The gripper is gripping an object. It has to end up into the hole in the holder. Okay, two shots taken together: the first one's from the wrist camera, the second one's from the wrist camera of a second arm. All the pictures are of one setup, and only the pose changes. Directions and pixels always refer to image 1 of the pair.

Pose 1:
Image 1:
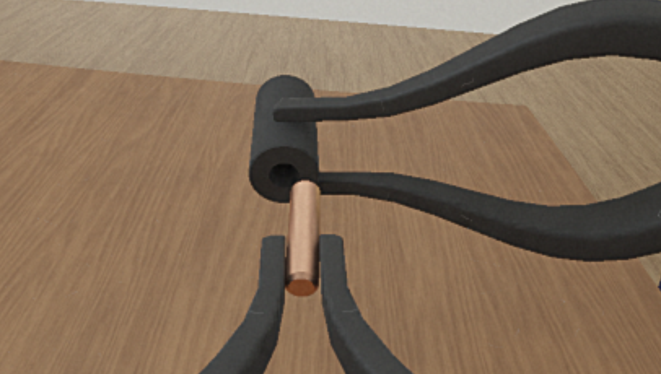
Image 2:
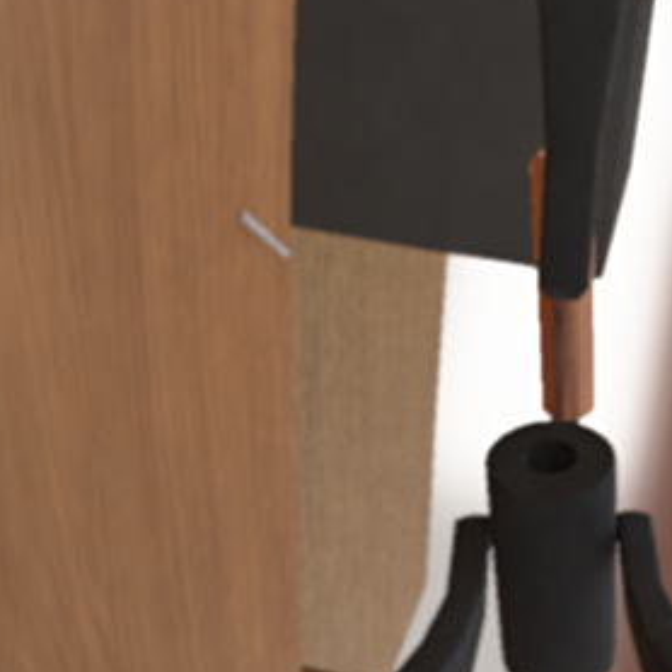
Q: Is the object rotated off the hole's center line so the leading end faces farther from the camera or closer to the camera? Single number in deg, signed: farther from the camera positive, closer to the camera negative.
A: 0

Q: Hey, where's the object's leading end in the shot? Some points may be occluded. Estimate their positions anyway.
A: (305, 190)

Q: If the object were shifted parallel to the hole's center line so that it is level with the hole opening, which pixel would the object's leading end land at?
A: (304, 165)

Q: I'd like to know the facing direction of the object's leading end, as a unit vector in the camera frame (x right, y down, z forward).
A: [0.05, -0.37, 0.93]

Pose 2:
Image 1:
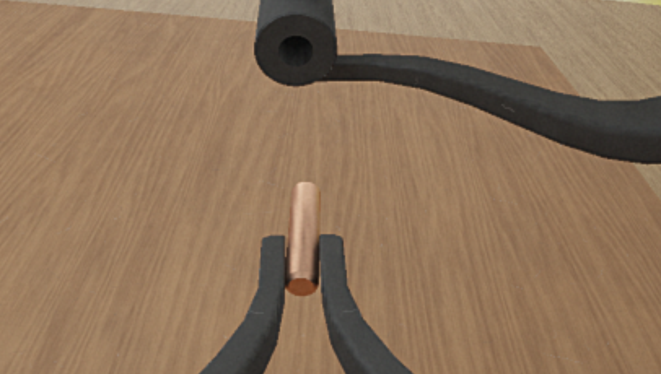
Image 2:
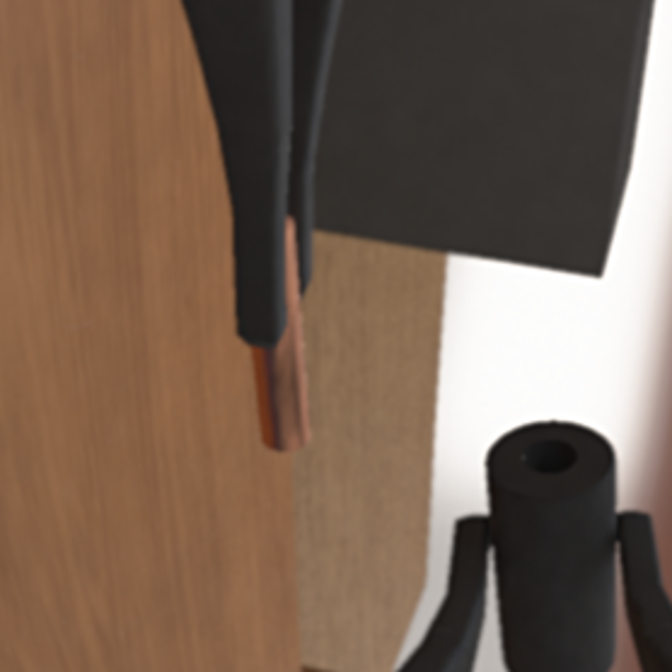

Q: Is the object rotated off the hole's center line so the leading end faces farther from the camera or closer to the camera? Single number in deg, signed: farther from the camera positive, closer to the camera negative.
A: 4

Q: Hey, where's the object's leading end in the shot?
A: (306, 191)

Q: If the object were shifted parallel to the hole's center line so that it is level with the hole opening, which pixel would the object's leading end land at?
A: (306, 186)

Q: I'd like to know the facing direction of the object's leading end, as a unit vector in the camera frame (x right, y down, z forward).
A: [0.05, -0.36, 0.93]
